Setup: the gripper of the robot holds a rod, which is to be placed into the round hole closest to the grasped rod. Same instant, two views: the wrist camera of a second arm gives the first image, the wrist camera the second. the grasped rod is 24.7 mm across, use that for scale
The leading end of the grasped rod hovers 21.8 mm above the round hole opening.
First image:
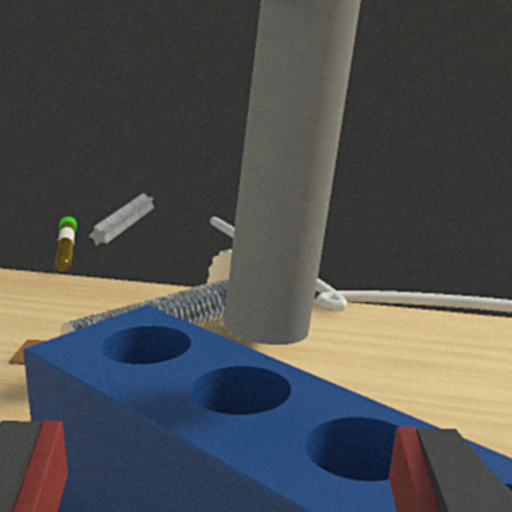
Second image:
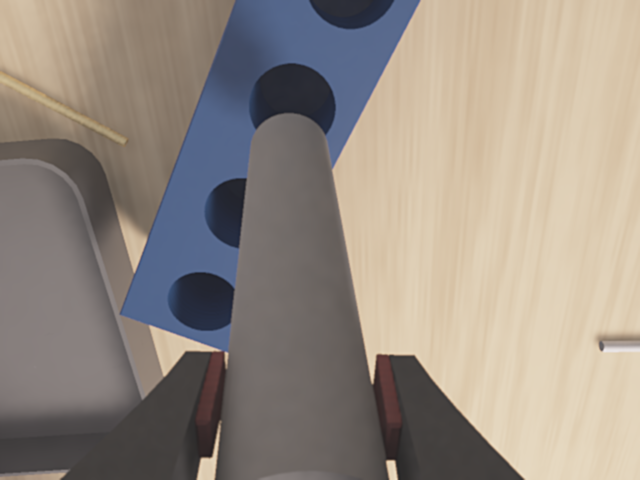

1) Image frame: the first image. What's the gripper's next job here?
Tilt the rod's rear end 7.1 degrees to the left, pivoting on its tip. Move the rod 7.5 mm to the left and 3.0 mm further from the camera. Then guide it straight in.
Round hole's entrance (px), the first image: (240, 389)
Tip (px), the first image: (266, 326)
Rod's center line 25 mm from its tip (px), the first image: (277, 243)
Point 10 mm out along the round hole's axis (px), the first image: (240, 358)
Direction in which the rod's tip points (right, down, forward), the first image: [-0.12, 0.94, 0.31]
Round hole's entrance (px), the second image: (292, 108)
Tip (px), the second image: (289, 150)
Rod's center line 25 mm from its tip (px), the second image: (290, 188)
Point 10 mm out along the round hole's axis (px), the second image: (291, 115)
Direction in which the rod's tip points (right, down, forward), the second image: [-0.06, -0.57, 0.82]
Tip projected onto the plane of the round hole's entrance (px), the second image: (291, 131)
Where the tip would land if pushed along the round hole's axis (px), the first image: (266, 393)
